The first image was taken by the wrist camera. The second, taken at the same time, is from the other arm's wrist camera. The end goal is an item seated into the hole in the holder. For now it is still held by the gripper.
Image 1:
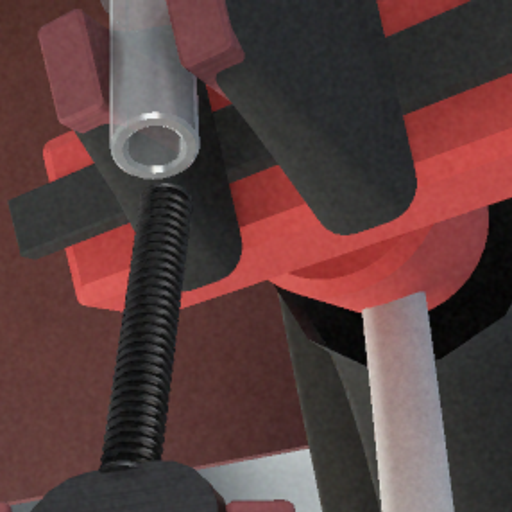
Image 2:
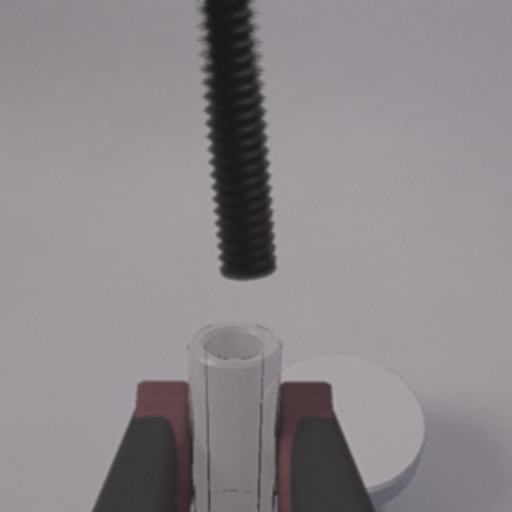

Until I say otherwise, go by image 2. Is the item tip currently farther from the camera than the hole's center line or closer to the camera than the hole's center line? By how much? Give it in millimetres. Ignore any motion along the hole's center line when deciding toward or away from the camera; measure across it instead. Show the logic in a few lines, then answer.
Image 2: tip at (248, 271), hole at (234, 341)
Image 1: tip at (166, 200), hole at (154, 149)
Let g be the gap along the axis, d the offset away from image 2's camera, and s the offset to the right in image 2
s ≈ 1.4 mm
In image 2 it looks 7.0 mm out along the axis: 0.88 g + 0.47 d = 7.0
In image 1 it looks 5.2 mm out along the axis: 0.72 g - 0.62 d - 0.31 s = 5.2
Solving: g = 7.9 mm, d = 0.1 mm
Answer: farther, 0.1 mm

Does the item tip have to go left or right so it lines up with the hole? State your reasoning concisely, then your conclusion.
Tip at (248, 271), hole at (234, 341)
Gap along the axis ≈ 7.9 mm
Pushed straight in, it lands at (247, 341)
Its miss has a component of 12.9 px right
Scale that way ≈ 9.35 px/mm
Offset = 12.9 / 9.35 = 1.4 mm
Answer: left

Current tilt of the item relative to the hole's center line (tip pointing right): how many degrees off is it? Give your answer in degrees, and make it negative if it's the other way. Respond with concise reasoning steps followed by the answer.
Tip at (248, 271)
20 mm back along its center line: (230, 55)
If it were straight, that would be at (251, 57)
The difference has a component of 21.1 px left
At about 11.34 px/mm, that's 21.1 / 11.34 = 1.9 mm
Its rear end leans asin(1.9 / 20) = 5° that way, so its tip points right
Answer: 5

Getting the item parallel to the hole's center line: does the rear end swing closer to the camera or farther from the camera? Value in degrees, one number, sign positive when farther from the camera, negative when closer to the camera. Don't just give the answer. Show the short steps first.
If it were straight, the item would be seen about 67° from end-on
It's seen about 72° from end-on
Its rear end leans 72 - 67 = 5° farther from the camera, so its tip points closer to the camera
Answer: -5

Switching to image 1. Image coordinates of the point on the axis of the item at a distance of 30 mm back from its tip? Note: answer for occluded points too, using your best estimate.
(134, 436)

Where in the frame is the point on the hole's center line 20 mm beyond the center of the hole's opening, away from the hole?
(158, 296)

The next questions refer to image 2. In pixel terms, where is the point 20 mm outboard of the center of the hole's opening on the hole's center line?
(235, 150)

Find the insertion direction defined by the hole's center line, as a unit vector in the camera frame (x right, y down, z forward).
[0.00, 0.83, 0.55]

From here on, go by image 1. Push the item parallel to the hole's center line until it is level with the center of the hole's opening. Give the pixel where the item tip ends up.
(165, 144)
